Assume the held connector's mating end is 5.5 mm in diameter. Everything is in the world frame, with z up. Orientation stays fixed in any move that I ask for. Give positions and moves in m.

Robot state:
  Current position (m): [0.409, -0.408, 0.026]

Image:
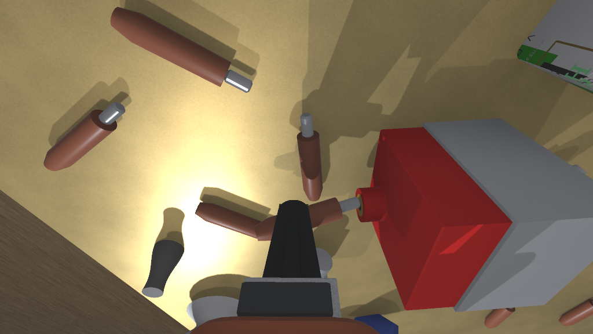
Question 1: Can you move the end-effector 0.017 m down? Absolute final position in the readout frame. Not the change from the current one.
[0.409, -0.408, 0.009]
